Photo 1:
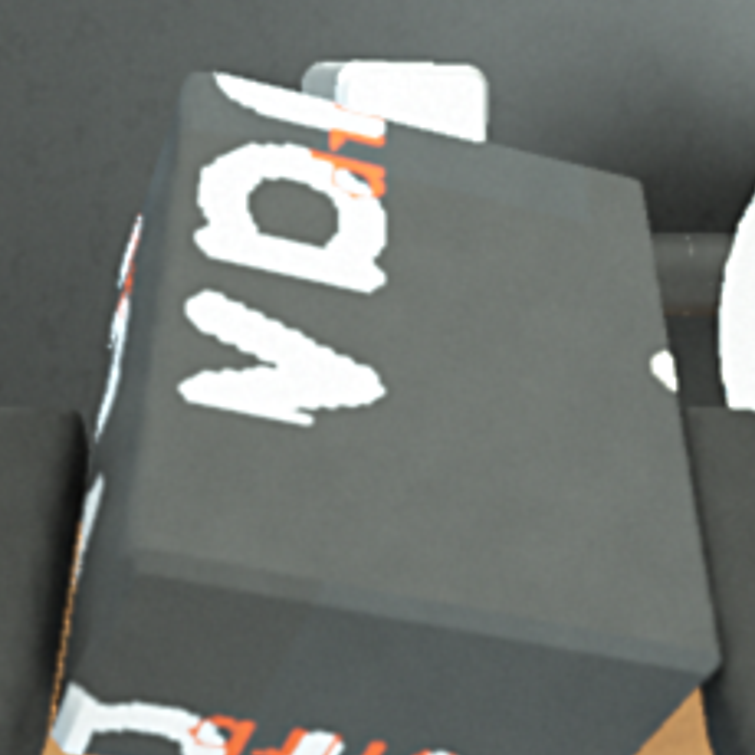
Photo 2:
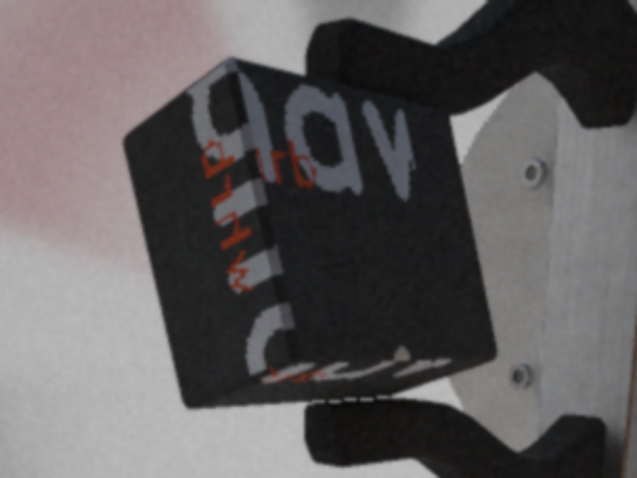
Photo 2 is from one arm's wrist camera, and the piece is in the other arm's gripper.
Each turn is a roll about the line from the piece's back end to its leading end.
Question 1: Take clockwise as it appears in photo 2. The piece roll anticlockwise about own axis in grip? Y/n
Yes
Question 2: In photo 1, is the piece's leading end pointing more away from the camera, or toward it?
Away
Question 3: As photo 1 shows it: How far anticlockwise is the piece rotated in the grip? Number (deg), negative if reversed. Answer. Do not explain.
-18
